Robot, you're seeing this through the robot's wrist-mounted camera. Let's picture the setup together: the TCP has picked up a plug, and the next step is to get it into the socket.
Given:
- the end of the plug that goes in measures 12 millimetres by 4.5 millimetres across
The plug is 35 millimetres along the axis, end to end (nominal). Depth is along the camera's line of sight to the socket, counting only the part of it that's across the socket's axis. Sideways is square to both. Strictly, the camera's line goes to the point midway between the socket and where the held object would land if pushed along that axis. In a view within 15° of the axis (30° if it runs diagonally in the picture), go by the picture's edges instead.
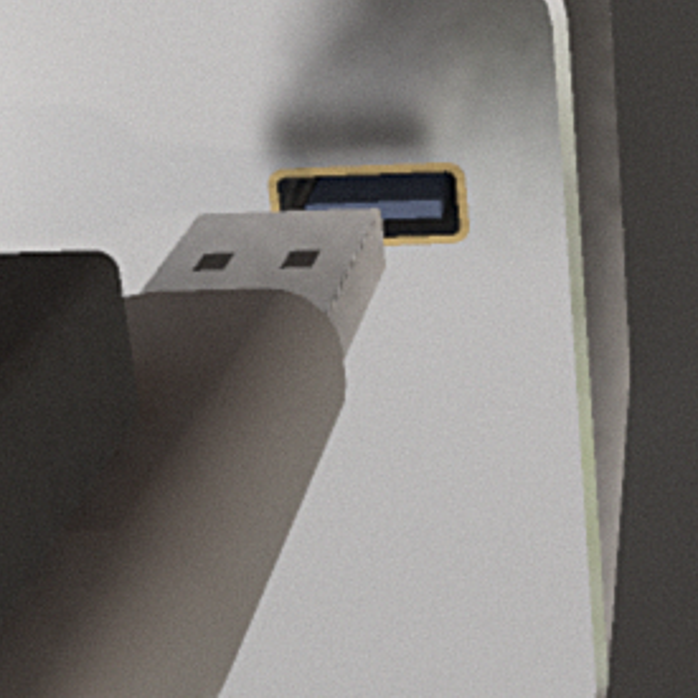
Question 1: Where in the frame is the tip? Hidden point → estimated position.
[293, 240]

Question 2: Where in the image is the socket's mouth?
[369, 206]

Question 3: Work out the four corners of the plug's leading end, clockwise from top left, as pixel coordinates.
[197, 211], [381, 206], [387, 268], [205, 273]

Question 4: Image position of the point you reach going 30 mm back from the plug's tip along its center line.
[45, 655]

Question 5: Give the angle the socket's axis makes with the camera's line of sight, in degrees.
35.1 degrees

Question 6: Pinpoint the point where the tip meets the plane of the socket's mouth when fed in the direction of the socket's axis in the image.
[322, 186]

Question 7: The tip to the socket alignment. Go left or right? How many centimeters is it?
right, 0.36 cm

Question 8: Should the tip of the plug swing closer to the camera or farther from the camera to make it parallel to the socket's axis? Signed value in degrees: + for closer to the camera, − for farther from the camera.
1.0

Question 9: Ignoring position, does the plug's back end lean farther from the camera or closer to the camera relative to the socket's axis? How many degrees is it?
closer, 1.0 degrees

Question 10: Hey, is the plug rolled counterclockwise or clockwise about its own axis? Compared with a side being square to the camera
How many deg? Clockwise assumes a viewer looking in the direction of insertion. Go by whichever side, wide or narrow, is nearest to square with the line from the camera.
counterclockwise, 33.0 degrees

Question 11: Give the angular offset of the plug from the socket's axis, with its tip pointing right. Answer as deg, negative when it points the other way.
1.6

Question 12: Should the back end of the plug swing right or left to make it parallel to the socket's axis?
right

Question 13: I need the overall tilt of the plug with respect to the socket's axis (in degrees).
1.9 degrees
